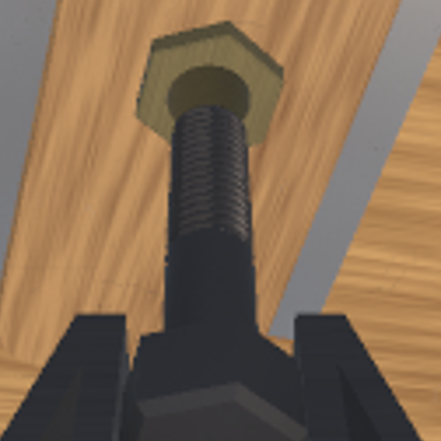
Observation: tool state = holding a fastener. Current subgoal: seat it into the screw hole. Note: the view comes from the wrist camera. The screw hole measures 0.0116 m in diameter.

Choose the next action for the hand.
It's lined up and straight, so push it straight in.

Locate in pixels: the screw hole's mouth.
[208, 101]

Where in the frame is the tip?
[209, 134]

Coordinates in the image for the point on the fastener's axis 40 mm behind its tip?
[210, 378]

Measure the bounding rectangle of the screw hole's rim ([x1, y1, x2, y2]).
[167, 65, 250, 135]

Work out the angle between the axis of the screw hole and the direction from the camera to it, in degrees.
34°

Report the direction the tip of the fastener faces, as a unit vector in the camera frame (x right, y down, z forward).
[0.00, -0.51, 0.86]

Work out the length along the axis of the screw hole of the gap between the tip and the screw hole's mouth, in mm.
7.9 mm

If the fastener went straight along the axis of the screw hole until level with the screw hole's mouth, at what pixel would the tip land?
[209, 101]
